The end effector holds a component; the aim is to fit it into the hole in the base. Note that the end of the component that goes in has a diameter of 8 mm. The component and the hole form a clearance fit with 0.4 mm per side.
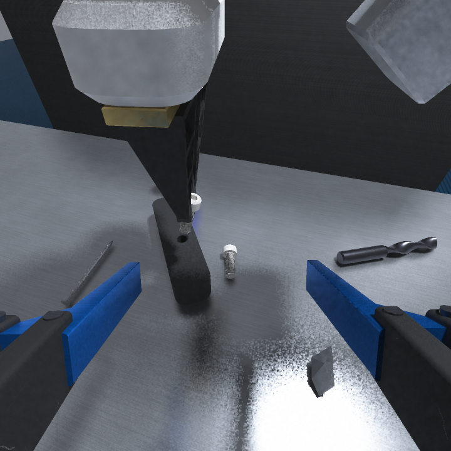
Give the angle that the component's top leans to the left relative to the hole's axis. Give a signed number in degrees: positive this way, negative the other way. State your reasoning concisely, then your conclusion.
Tip at (184, 230)
20 mm back along its center line: (189, 208)
If it were straight, that would be at (181, 209)
The difference has a component of 8.0 px to the right
At about 1.51 px/mm, that's 8.0 / 1.51 = 5.3 mm
Its top leans asin(5.3 / 20) = 15° that way, so its tip points to the left
Answer: -15

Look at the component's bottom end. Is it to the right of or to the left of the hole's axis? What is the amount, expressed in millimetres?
Right, 3.0 mm

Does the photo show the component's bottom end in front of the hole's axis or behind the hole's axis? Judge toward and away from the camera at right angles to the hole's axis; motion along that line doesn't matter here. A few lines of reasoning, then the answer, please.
Tip at (184, 230), hole at (181, 237)
Gap along the axis ≈ 30.3 mm
Pushed straight in, it lands at (188, 257)
Its miss has a component of 20.0 px toward the viewer
Scale that way ≈ 0.91 px/mm
Offset = 20.0 / 0.91 = 22.0 mm
Answer: In front

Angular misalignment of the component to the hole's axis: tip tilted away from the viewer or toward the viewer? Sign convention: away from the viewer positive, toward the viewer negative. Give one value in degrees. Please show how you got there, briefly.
Tip at (184, 230)
20 mm back along its center line: (189, 208)
If it were straight, that would be at (181, 209)
The difference has a component of 0.1 px away from the viewer
At about 0.97 px/mm, that's 0.1 / 0.97 = 0.1 mm
Its top leans asin(0.1 / 20) = 0° that way
Answer: 0

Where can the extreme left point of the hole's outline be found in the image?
(176, 238)

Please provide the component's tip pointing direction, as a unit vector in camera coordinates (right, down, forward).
[-0.26, 0.73, 0.63]

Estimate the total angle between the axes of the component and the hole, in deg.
15°
